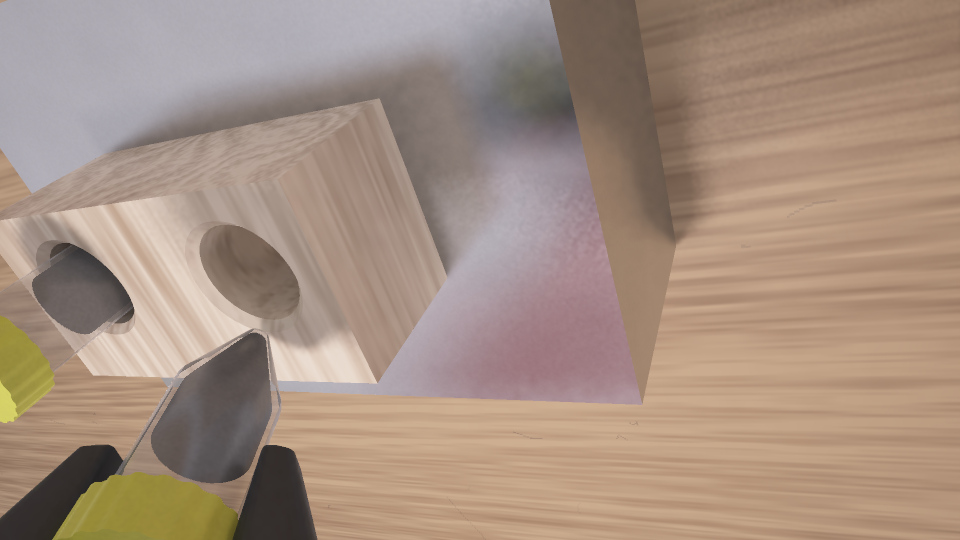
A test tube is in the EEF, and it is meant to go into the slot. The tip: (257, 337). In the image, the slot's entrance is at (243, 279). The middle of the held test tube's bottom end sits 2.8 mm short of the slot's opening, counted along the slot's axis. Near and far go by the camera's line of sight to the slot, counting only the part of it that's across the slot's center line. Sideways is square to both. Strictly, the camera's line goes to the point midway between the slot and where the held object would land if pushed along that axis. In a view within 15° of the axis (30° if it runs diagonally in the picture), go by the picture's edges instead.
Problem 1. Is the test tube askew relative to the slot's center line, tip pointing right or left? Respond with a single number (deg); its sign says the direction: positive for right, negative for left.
-11
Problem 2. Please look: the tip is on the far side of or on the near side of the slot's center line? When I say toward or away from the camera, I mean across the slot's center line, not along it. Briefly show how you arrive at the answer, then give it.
Tip at (257, 337), slot at (243, 279)
Gap along the axis ≈ 2.8 mm
Pushed straight in, it lands at (265, 328)
Its miss has a component of 21.7 px to the far side
Scale that way ≈ 3.1 px/mm
Offset = 21.7 / 3.1 = 7.0 mm
So: far side
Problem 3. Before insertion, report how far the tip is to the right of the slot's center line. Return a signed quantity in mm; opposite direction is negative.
9.5
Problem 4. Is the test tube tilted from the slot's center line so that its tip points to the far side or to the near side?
far side
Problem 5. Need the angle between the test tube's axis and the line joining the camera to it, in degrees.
43 degrees
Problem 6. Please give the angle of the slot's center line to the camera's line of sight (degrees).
54 degrees
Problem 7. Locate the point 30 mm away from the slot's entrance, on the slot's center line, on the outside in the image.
(123, 391)
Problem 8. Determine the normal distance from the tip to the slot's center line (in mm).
11.8 mm
